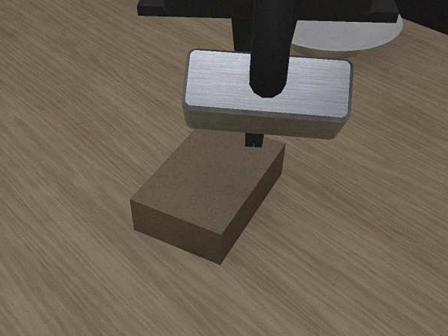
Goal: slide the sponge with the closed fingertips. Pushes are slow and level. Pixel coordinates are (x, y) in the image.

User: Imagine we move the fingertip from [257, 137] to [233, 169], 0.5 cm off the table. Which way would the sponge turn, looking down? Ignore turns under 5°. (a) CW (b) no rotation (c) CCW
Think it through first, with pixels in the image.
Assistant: In the image, it goes mostly down.
The center of mass is at [211, 185]. Projected to the push's height, it's at [211, 194].
The push's line passes through the center of mass.
Pushing down, through the center of mass, slides it with almost no turn.
Answer: b
